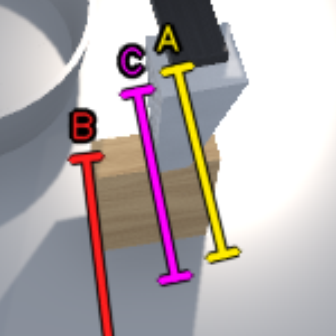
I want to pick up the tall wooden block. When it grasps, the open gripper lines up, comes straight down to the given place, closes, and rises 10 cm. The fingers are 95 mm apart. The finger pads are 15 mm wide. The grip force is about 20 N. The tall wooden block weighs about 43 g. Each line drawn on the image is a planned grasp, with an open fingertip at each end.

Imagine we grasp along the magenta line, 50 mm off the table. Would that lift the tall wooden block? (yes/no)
yes
